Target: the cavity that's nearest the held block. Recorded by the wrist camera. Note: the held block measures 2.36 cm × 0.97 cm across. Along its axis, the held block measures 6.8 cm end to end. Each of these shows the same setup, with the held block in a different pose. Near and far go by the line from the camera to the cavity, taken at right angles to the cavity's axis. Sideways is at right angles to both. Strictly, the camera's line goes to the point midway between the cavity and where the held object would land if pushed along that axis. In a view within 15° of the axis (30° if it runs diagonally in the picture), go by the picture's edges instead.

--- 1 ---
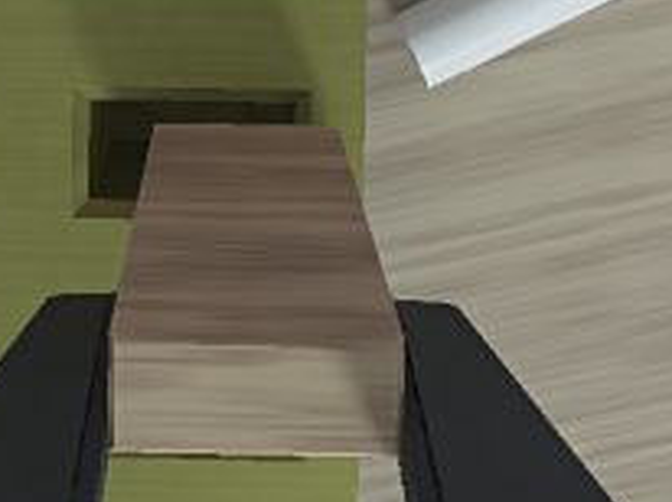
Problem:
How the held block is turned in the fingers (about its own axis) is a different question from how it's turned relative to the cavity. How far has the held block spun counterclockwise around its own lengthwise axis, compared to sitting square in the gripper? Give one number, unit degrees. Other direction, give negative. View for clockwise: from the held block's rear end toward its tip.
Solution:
0
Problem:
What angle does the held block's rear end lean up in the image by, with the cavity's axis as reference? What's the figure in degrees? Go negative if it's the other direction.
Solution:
-3
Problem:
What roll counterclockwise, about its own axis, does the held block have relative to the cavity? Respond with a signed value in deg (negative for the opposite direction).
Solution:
0

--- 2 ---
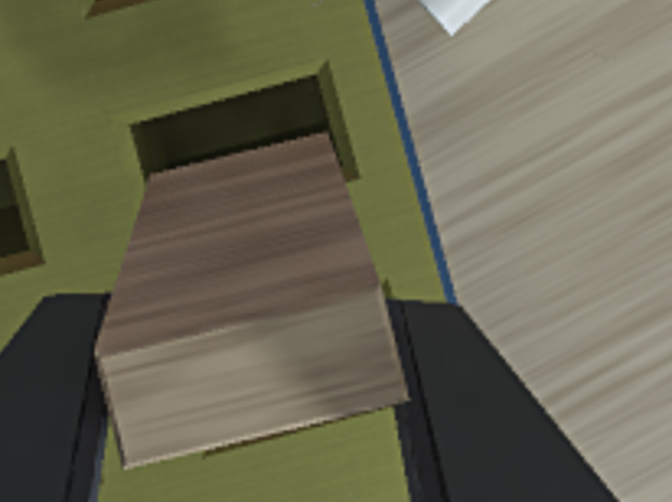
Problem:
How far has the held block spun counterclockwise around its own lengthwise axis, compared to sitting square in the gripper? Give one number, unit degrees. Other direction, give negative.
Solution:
15
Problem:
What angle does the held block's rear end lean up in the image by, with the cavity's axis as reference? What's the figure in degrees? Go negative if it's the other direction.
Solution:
0
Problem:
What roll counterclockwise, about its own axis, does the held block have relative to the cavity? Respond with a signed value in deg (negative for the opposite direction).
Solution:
-1

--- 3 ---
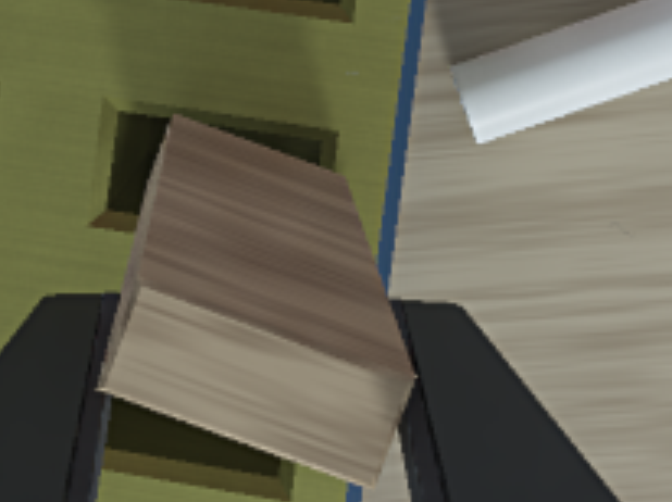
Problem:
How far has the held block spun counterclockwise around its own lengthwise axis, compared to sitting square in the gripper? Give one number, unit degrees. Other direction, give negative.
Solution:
-19
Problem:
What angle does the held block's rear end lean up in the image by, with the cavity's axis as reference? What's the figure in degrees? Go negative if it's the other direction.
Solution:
-1
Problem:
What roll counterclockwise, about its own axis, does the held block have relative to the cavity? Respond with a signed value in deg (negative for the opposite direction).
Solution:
-13

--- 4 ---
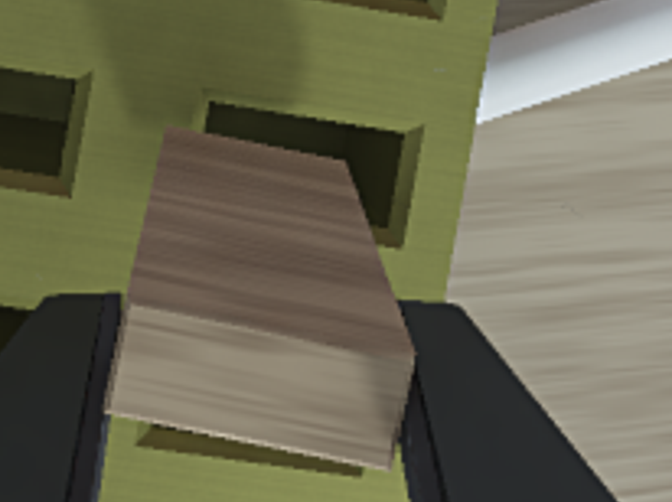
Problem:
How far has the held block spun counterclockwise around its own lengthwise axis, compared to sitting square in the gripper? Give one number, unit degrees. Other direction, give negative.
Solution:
-10
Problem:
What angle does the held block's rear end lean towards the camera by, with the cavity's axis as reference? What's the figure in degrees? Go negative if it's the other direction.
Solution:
3
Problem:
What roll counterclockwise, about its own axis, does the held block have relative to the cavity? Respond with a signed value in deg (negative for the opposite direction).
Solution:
-1

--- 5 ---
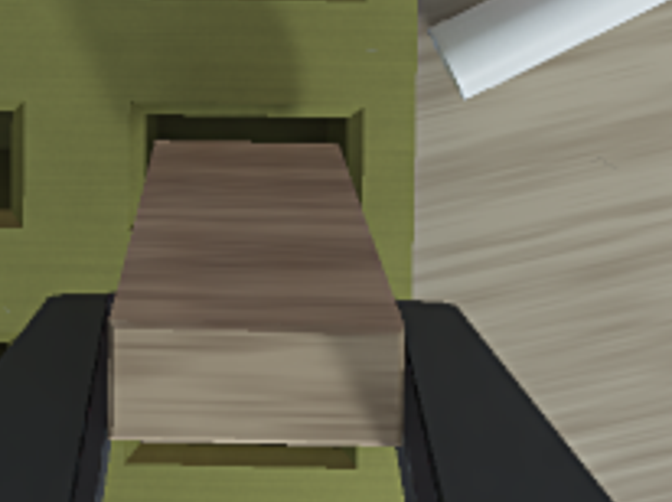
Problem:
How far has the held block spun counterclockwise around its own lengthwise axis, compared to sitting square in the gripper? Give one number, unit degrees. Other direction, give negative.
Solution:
0
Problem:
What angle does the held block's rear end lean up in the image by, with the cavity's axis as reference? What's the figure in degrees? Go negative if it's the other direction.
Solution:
0
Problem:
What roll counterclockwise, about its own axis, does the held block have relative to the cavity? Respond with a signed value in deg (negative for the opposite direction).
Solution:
0

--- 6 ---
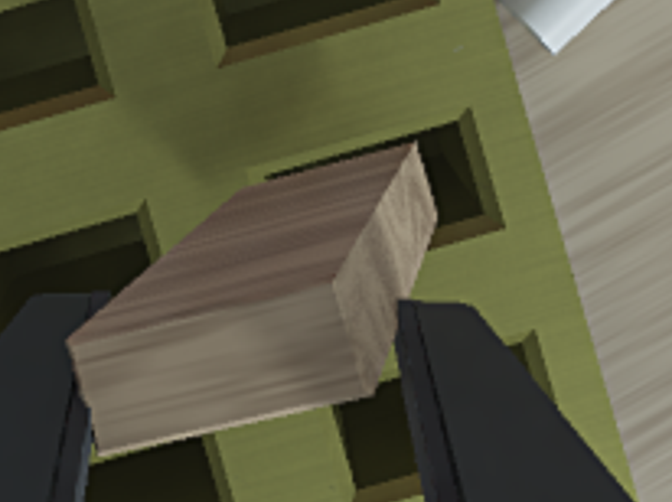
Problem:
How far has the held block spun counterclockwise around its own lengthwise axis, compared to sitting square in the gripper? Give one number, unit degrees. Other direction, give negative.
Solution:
18
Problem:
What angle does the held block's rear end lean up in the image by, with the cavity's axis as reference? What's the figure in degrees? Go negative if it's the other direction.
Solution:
3
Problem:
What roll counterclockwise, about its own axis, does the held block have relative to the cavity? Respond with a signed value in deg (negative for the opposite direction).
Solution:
1

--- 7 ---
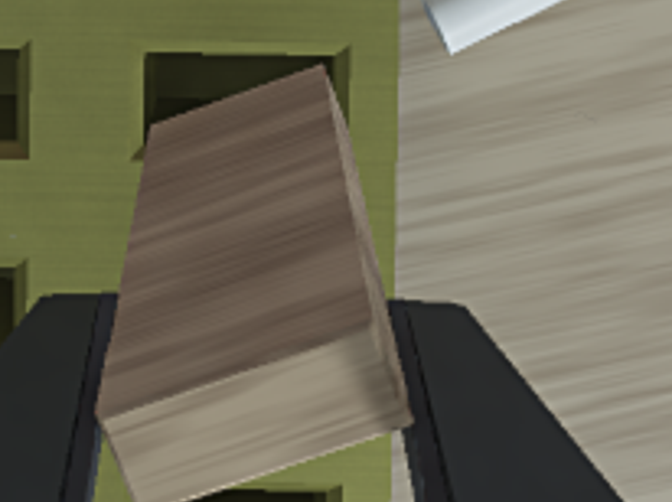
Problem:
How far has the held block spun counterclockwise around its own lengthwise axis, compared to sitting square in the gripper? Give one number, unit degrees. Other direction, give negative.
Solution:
22
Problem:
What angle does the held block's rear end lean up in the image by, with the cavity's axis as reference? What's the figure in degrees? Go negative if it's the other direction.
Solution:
-8
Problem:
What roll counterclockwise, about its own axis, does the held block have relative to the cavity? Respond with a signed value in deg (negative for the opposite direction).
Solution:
22

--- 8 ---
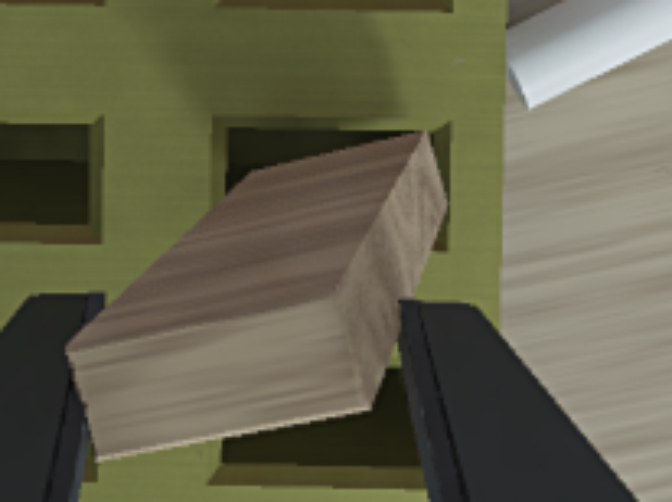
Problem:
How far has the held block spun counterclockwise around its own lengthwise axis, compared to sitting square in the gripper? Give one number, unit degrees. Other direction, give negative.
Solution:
17
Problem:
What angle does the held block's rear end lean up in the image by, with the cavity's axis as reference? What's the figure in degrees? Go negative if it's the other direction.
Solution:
1
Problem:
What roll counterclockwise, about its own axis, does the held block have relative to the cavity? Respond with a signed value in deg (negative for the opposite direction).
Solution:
17
